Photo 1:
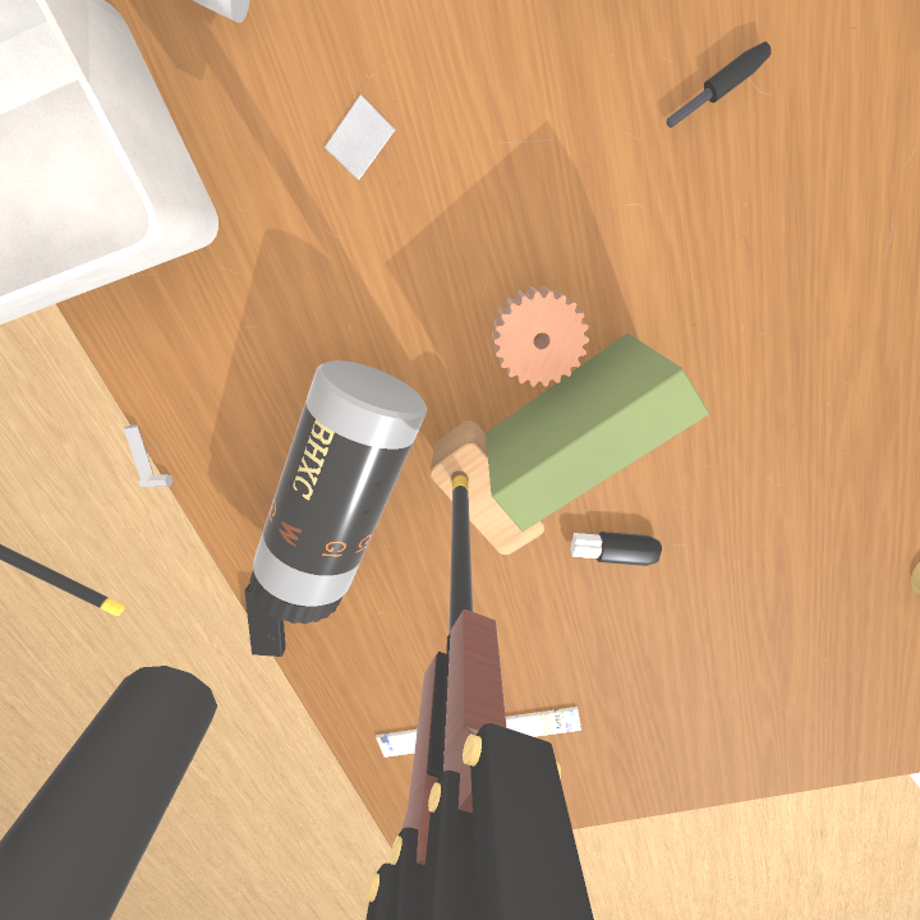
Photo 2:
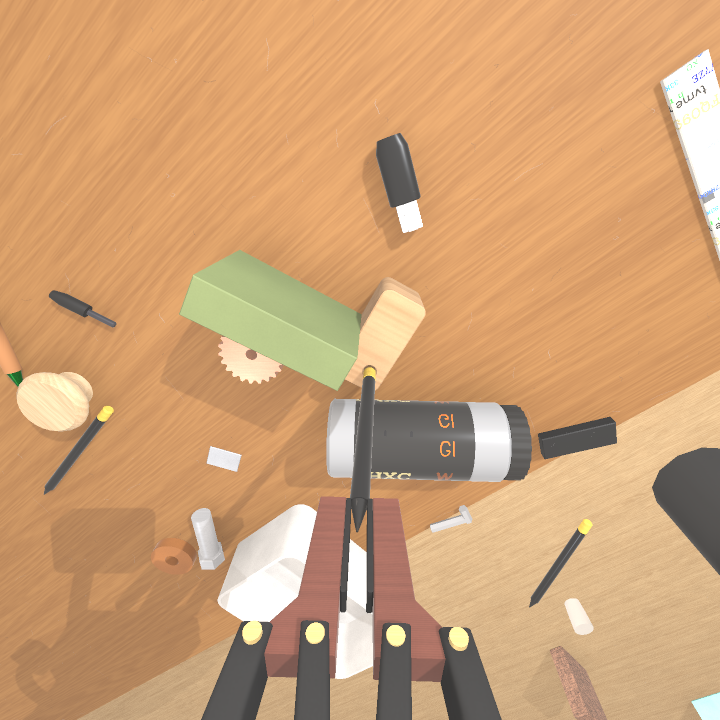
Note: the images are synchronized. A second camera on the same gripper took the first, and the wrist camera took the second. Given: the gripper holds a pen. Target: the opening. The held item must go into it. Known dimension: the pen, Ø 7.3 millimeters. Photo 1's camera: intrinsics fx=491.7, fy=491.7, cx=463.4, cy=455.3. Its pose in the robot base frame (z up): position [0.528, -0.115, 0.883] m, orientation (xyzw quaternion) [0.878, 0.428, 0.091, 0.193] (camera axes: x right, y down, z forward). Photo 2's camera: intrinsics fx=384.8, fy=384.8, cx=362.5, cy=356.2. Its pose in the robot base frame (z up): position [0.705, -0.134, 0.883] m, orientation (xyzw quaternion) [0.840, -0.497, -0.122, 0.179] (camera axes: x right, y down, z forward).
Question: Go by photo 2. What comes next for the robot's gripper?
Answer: Move the pen 1 mm further from the camera. Then slide it straight in.
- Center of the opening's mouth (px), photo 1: [459, 479]
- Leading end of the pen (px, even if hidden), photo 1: [460, 481]
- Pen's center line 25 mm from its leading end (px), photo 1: [460, 507]
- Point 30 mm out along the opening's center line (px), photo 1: [458, 511]
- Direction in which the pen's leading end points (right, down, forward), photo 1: [-0.01, -0.40, 0.92]
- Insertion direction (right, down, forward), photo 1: [0.01, -0.42, 0.91]
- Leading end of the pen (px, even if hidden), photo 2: [369, 372]
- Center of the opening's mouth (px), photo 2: [369, 371]
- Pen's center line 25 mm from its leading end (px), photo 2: [368, 392]
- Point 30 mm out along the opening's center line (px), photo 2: [368, 397]
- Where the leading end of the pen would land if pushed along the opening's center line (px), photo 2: [369, 370]
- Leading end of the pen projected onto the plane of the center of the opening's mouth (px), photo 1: [460, 480]

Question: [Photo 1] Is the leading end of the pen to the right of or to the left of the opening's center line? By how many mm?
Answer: 1 mm right
